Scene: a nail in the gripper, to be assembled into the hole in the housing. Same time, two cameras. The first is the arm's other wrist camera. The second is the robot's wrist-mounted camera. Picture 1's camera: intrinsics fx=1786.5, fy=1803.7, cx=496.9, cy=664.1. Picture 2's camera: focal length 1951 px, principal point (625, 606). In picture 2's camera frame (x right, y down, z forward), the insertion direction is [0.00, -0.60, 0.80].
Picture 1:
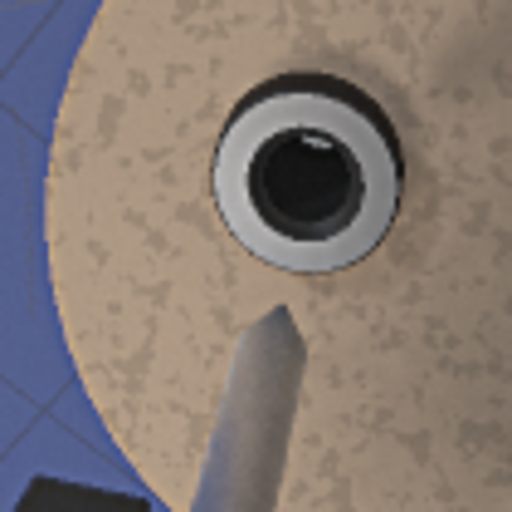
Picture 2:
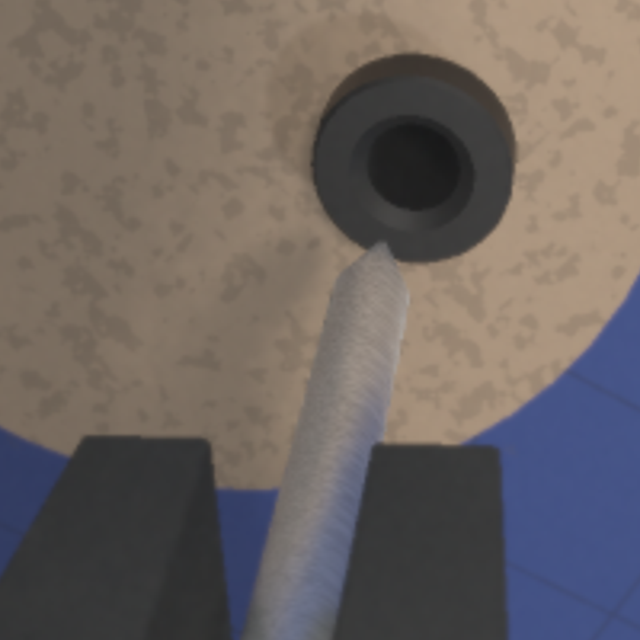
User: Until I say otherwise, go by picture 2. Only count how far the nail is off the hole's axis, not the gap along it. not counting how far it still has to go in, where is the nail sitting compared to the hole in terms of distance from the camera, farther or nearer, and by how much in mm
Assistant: nearer, 2.8 mm

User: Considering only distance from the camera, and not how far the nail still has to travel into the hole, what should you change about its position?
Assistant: Move it farther from the camera

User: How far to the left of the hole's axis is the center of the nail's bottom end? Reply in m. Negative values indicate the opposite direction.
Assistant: 0.0011

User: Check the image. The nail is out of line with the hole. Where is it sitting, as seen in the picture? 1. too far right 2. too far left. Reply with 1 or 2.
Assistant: 2
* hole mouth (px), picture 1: (305, 185)
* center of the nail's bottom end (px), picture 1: (282, 308)
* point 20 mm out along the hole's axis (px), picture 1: (283, 277)
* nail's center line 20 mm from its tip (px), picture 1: (253, 429)
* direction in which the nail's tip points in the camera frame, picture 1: [0.01, -0.58, 0.81]
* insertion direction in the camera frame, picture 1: [0.00, -0.57, 0.82]
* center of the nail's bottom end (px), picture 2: (382, 245)
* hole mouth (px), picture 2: (412, 174)
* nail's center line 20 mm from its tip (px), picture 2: (351, 381)
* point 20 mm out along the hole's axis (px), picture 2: (387, 289)
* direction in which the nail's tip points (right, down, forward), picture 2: [0.00, -0.59, 0.81]
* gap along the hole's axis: 0.0190 m
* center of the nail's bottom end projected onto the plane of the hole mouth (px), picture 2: (406, 139)
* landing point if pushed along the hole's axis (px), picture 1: (303, 219)

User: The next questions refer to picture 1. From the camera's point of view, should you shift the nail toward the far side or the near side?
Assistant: The near side

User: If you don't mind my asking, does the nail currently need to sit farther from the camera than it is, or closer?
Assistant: closer

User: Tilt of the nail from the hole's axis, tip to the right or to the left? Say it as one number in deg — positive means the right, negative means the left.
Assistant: 0.2
